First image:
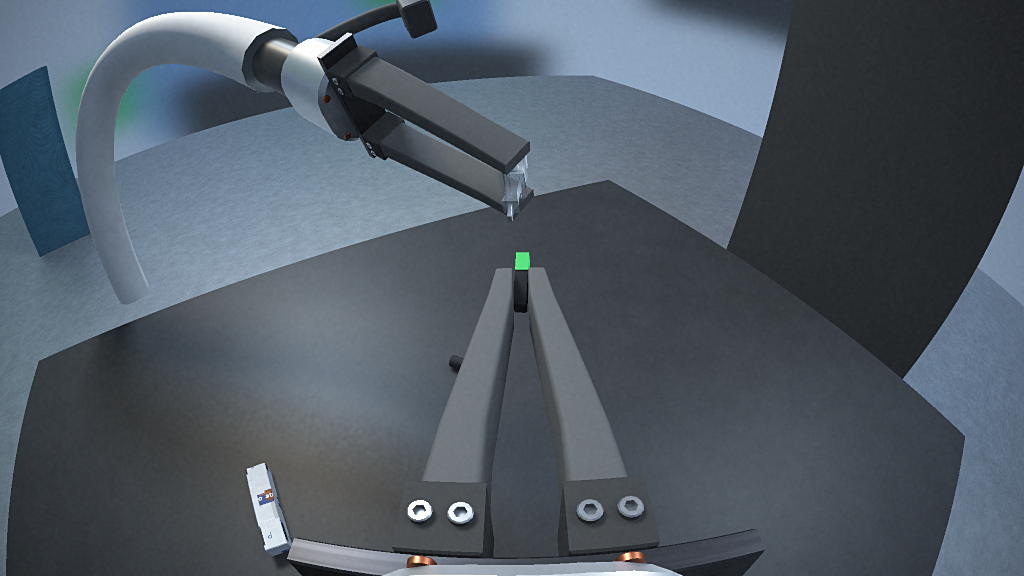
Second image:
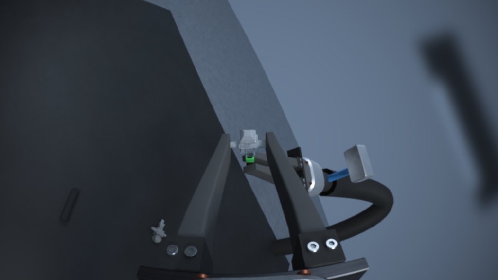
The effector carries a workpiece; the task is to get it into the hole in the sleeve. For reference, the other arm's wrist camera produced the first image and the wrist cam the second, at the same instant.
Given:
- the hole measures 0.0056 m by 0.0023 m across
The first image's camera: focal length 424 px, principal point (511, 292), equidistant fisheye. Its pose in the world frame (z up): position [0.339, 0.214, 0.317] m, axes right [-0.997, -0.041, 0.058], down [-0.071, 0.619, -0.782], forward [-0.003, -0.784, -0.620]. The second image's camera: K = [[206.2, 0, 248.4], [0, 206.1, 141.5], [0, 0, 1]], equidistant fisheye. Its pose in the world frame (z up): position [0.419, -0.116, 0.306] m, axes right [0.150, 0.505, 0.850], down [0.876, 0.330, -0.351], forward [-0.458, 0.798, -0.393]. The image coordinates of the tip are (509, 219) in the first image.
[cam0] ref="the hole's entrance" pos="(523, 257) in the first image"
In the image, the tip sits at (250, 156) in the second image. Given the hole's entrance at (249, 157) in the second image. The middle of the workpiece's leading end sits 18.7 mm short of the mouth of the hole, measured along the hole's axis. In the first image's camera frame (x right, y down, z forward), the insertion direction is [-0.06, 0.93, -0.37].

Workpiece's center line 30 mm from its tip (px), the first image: (514, 169)
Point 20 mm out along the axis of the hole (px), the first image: (525, 217)
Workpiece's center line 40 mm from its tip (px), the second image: (247, 135)
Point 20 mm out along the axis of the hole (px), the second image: (249, 148)
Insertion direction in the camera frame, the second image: [0.01, 0.46, 0.89]
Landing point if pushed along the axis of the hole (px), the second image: (250, 163)
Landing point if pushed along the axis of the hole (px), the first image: (506, 256)
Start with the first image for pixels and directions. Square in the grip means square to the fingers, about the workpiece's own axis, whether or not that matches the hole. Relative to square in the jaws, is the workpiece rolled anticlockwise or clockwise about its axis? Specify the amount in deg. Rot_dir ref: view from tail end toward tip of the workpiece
Unclear from this view: somewhere between 15° clockwise and 25° anticlockwise. A closer look or another angle would help.
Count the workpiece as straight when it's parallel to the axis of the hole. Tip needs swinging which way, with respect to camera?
Away from the camera.
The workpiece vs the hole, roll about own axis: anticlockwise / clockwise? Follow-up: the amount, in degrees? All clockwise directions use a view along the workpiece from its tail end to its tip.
Unclear from this view: probably between 17° clockwise and 23° anticlockwise. A closer look or another angle would help.
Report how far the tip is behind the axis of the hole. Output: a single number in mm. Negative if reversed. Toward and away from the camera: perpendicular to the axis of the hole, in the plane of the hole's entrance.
0
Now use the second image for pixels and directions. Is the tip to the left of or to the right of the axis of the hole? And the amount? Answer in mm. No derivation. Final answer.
0 mm
